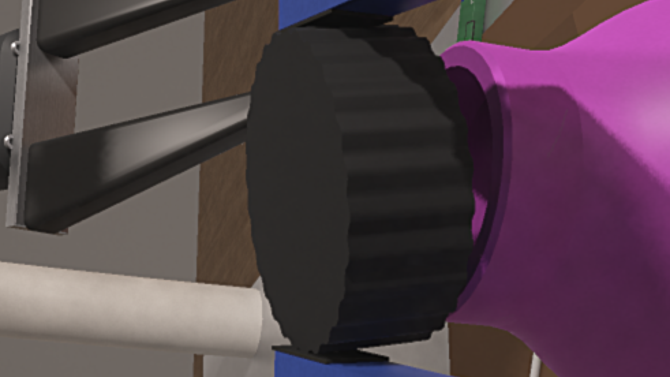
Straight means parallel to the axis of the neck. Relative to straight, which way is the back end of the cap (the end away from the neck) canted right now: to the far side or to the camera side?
Camera side
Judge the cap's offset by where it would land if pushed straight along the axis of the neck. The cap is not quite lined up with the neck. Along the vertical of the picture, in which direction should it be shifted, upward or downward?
Upward
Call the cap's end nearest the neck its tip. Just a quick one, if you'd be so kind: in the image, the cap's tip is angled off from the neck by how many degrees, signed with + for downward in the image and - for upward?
-11°
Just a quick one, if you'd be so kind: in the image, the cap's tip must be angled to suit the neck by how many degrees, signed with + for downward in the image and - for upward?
+11°
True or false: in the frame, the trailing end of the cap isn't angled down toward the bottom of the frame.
False
